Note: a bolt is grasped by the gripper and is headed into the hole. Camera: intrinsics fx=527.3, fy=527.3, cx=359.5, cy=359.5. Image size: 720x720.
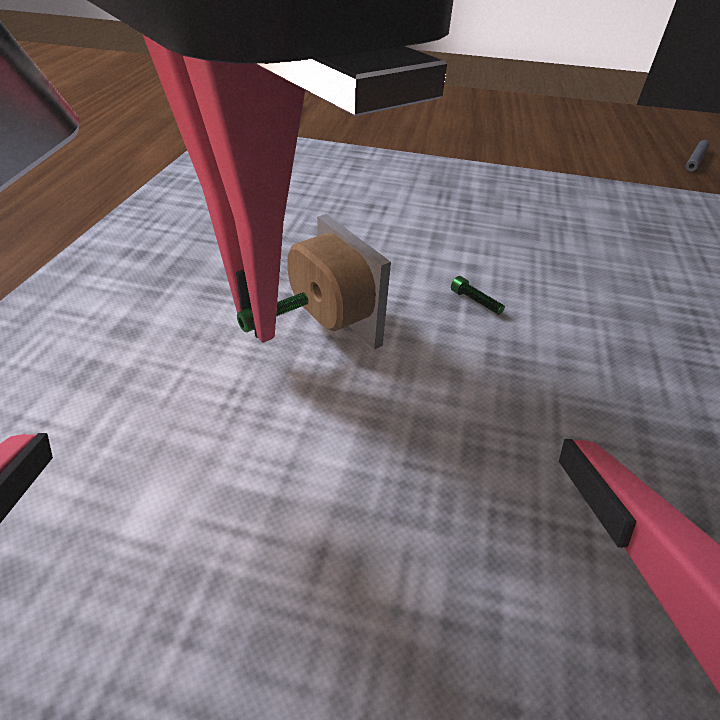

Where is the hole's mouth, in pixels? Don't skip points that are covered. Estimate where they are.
[316, 292]
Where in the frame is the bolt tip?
[305, 298]
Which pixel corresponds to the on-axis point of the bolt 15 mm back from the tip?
[269, 311]
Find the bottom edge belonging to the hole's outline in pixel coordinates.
[319, 300]
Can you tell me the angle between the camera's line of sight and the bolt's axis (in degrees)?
66
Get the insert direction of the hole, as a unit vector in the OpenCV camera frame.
[0.80, -0.38, 0.46]
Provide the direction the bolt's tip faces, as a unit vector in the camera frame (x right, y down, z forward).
[0.80, -0.38, 0.46]
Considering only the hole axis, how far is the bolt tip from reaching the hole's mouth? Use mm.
5.1 mm
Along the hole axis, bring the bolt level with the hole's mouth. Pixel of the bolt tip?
[316, 293]
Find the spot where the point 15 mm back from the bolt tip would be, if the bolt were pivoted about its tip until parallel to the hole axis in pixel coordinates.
[269, 311]
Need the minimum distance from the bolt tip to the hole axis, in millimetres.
0.7
